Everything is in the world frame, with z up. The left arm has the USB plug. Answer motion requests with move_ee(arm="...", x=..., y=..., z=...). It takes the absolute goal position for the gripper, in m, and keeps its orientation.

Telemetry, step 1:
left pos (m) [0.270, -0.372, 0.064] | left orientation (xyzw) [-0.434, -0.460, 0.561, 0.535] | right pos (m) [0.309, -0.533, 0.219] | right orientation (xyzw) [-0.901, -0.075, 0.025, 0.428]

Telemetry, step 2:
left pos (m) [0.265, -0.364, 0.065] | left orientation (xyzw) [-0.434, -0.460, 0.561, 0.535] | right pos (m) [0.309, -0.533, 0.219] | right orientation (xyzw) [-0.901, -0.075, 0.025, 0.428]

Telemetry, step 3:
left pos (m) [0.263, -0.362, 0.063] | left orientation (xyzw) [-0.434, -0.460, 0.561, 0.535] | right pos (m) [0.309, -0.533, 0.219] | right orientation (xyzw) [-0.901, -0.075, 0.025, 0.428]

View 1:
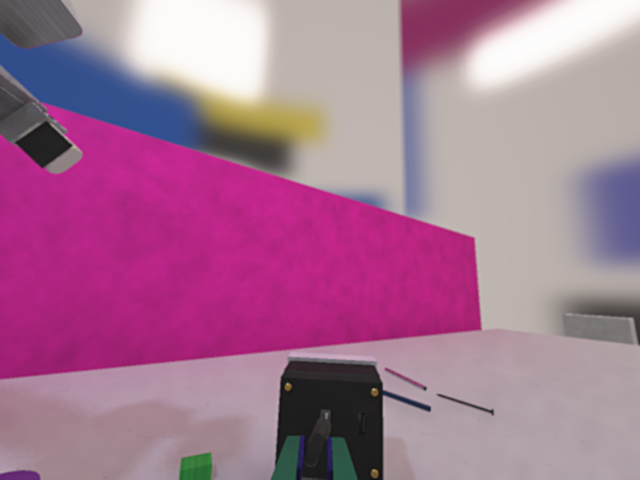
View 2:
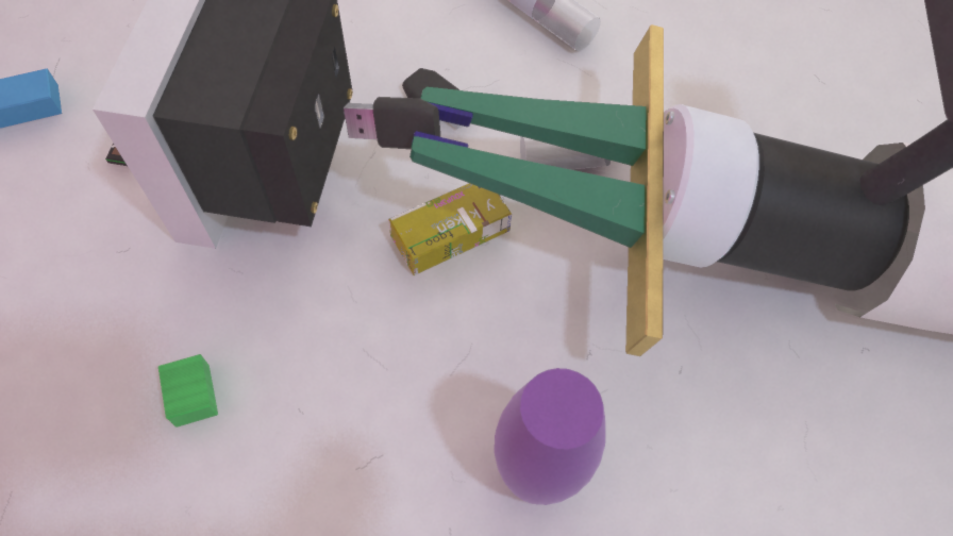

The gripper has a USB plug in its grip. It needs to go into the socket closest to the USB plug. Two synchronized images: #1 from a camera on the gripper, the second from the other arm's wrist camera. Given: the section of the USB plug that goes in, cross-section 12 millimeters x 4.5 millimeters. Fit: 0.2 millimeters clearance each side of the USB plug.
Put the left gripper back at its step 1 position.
move_ee(arm="left", x=0.270, y=-0.372, z=0.064)
